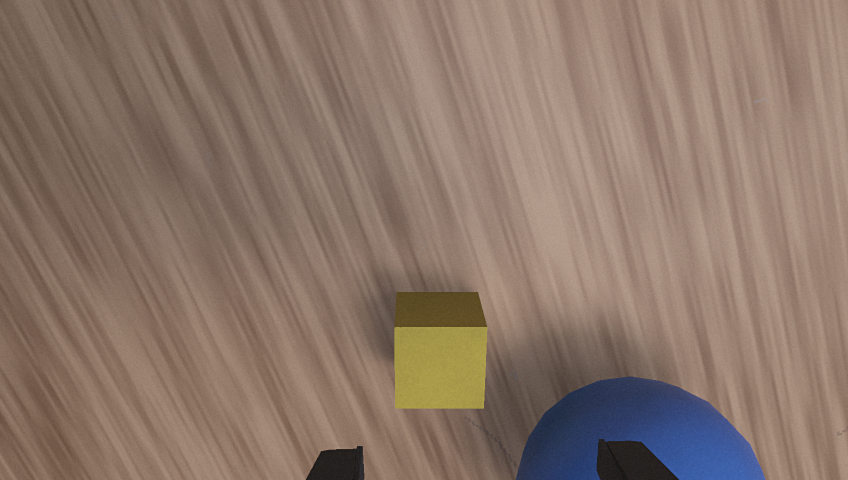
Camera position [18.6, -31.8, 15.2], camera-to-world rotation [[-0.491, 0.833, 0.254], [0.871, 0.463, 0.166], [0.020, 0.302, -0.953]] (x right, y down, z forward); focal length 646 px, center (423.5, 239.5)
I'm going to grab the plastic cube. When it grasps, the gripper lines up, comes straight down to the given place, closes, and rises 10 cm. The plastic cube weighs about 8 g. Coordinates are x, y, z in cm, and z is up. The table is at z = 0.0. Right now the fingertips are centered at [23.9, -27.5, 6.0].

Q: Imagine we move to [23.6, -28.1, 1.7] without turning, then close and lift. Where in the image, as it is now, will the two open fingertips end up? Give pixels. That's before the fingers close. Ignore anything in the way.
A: [361, 319] and [532, 314]

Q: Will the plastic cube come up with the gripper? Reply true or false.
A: true

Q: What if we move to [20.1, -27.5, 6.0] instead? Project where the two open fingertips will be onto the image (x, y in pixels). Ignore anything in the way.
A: [480, 274] and [736, 267]

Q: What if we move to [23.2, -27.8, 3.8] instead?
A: [373, 355] and [572, 349]
